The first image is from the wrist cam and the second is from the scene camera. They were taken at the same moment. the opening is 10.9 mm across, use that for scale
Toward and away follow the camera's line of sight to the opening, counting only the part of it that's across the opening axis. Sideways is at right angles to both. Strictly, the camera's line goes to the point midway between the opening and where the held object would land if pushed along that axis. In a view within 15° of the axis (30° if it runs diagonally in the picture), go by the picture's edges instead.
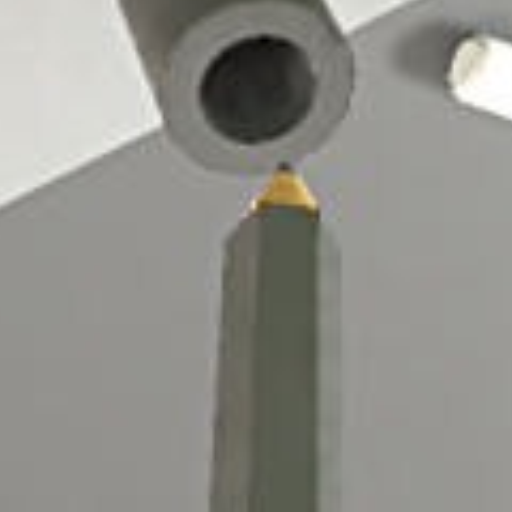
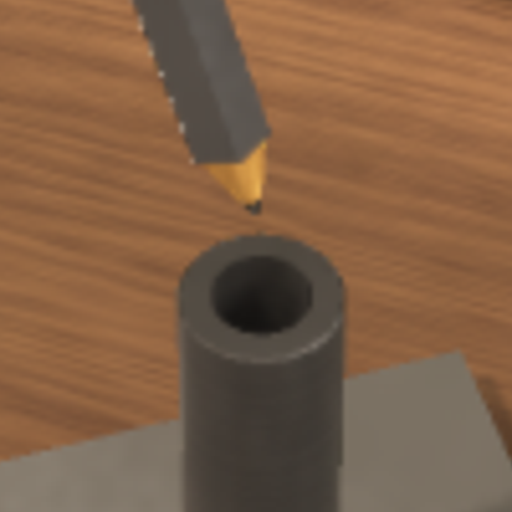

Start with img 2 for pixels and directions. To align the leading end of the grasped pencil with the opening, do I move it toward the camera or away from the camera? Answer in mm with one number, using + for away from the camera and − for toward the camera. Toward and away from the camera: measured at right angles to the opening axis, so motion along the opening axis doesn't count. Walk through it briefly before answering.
Img 2: leading end at (255, 212), opening at (261, 295)
Img 1: leading end at (285, 167), opening at (258, 90)
Let g be the gap along the axis, d the offset away from img 2's camera, and s the offset to the right in img 2
s ≈ -0.6 mm
In img 2 it looks 8.5 mm out along the axis: 0.65 g + 0.76 d = 8.5
In img 1 it looks 6.8 mm out along the axis: 0.51 g - 0.83 d + 0.23 s = 6.8
Solving: g = 13.3 mm, d = -0.2 mm
=> 0.2
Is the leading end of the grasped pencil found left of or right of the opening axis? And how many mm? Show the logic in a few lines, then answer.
Leading end at (255, 212), opening at (261, 295)
Gap along the axis ≈ 13.2 mm
Pushed straight in, it lands at (255, 295)
Its miss has a component of 5.8 px left
Scale that way ≈ 9.5 px/mm
Offset = 5.8 / 9.5 = 0.6 mm
=> Left, 0.6 mm
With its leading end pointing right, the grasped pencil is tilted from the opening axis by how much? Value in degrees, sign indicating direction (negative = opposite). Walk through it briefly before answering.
Leading end at (255, 212)
20 mm back along its center line: (207, 81)
If it were straight, that would be at (255, 77)
The difference has a component of 47.9 px left
At about 10.14 px/mm, that's 47.9 / 10.14 = 4.7 mm
Its rear end leans asin(4.7 / 20) = 14° that way, so its leading end points right
=> 14
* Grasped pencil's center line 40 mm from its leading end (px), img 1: (277, 461)
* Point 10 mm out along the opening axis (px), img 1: (283, 145)
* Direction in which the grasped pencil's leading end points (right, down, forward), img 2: [0.28, 0.64, 0.72]
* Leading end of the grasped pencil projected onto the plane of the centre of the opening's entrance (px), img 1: (252, 92)
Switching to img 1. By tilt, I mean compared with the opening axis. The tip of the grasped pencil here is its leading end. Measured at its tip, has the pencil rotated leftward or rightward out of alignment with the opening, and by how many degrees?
Rightward, 13°
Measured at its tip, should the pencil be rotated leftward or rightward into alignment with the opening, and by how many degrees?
Leftward, 13°
